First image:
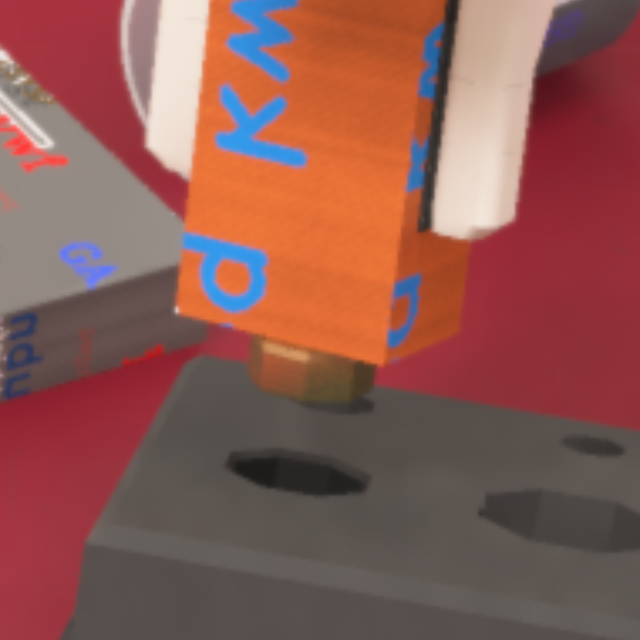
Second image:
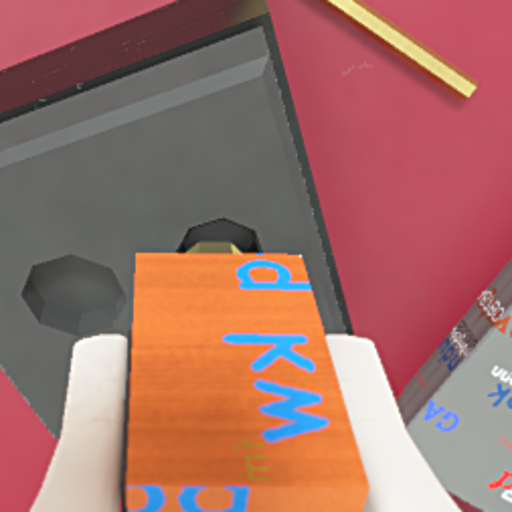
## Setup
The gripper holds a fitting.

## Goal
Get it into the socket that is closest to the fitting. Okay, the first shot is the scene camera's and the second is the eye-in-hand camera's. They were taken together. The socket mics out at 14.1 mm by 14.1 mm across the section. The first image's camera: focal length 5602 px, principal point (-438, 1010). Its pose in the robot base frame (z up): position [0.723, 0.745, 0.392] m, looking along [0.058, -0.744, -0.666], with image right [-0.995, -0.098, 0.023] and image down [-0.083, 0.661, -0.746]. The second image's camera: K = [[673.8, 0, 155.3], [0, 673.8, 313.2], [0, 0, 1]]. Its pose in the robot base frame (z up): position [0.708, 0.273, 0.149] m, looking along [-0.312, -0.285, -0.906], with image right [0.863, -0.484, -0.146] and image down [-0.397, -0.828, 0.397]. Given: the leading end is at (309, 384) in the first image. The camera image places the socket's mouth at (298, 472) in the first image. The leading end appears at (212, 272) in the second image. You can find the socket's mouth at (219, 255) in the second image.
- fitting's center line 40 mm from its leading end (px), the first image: (353, 21)
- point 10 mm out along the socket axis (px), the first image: (312, 384)
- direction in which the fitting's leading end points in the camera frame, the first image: [-0.06, 0.91, 0.41]
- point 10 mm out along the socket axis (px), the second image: (221, 289)
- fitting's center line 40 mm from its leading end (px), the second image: (233, 461)
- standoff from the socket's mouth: 11.5 mm
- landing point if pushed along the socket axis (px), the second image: (210, 233)
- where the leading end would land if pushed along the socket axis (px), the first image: (292, 485)

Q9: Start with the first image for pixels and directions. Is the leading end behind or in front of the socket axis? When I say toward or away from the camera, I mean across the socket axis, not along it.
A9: in front

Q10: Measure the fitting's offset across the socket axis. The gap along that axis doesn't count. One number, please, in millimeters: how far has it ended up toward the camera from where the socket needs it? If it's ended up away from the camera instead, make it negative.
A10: +5.4 mm

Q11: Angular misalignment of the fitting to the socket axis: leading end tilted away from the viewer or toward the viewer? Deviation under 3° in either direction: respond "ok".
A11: ok

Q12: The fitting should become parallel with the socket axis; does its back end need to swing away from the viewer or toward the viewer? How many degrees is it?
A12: away, 1°

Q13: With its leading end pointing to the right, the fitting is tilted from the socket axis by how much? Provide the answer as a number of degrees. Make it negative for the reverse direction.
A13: +3

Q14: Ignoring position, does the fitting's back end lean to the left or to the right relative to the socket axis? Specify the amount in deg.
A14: left, 3°

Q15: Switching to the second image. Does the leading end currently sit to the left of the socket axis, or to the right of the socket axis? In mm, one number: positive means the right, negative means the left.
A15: -1.5

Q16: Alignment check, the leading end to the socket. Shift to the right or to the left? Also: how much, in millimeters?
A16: right, 1.5 mm
